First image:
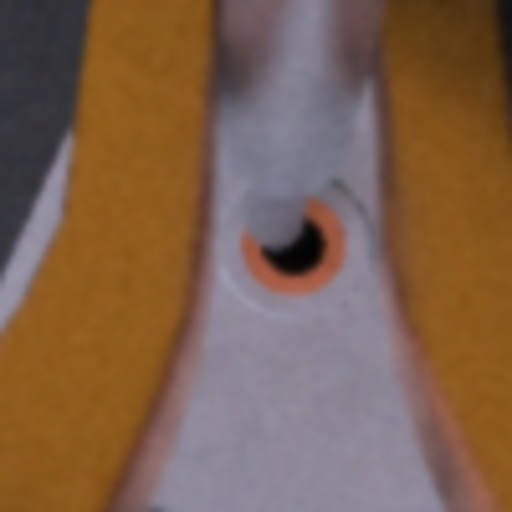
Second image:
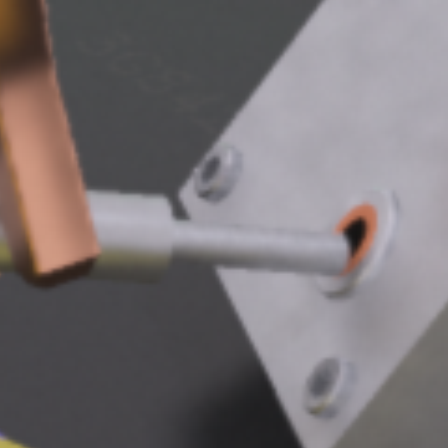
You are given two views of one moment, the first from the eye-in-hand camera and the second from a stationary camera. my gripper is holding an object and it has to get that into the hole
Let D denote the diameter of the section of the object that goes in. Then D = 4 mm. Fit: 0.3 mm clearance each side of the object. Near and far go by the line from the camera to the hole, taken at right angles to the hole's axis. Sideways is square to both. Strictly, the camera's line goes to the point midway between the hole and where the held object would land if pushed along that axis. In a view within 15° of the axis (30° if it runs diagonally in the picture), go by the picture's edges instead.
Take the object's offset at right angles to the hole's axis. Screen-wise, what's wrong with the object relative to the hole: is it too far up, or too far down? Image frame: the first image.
It's too far up on the screen.

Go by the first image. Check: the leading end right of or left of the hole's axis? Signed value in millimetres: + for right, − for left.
-1

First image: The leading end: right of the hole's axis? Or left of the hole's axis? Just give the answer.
Left

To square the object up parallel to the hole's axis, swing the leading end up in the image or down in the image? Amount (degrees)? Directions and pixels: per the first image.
Up, 21 degrees

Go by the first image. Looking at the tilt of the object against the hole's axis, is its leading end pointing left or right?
Left

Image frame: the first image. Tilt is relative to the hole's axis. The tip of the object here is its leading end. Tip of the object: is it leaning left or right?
Left.
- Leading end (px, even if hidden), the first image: [273, 223]
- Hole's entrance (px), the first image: [293, 245]
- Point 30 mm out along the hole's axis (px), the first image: [246, 291]
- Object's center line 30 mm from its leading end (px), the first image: [295, 62]
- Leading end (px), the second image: [344, 255]
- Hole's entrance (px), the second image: [351, 240]
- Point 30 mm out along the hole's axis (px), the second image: [90, 100]
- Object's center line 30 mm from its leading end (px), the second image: [31, 230]
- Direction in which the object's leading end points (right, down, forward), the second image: [0.98, 0.05, 0.20]
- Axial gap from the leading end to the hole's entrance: 1 mm
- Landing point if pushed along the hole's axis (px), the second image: [350, 258]
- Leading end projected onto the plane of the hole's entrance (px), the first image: [274, 222]

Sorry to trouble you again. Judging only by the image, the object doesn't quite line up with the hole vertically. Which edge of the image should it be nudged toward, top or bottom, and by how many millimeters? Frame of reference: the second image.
Top, 1 mm

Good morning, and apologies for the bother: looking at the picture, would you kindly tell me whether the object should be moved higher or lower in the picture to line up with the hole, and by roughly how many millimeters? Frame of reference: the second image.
Higher, by 1 mm
